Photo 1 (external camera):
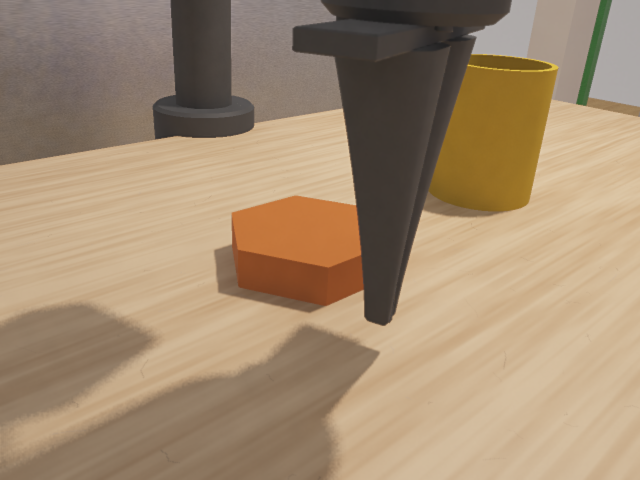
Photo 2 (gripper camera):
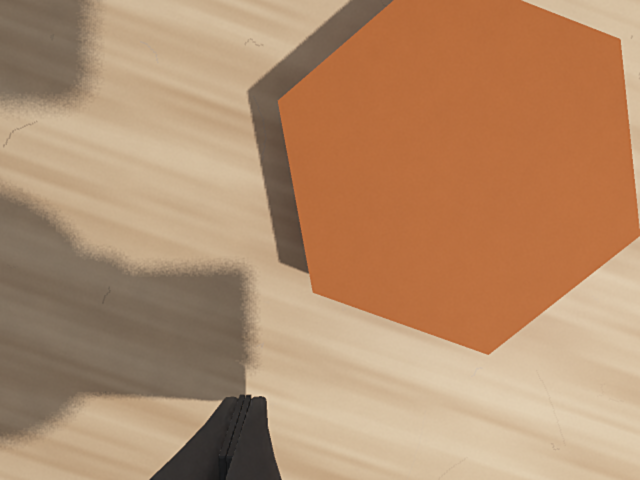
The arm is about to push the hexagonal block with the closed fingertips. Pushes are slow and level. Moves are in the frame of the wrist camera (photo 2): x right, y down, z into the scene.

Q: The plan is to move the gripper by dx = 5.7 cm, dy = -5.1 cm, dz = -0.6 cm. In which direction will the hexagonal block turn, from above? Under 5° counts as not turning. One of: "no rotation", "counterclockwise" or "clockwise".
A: counterclockwise
